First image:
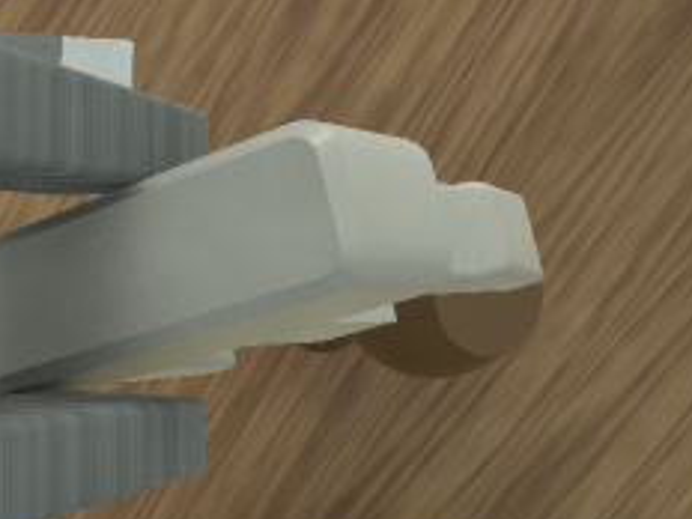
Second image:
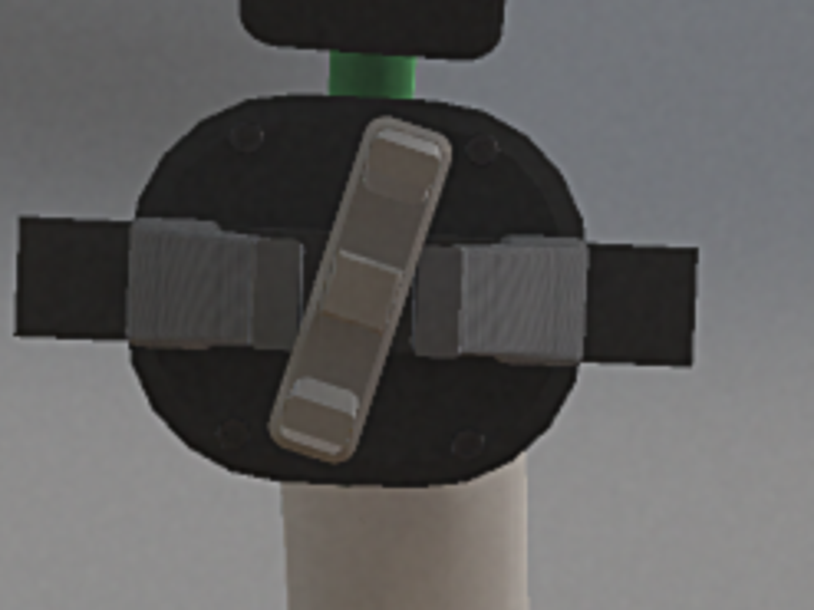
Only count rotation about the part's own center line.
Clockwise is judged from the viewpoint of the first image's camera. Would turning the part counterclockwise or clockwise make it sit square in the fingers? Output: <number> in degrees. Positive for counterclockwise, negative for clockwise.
-16

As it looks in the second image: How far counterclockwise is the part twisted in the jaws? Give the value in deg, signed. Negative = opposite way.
-16

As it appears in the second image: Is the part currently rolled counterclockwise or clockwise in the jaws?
clockwise

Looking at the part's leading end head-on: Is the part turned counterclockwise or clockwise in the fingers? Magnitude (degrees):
16° clockwise
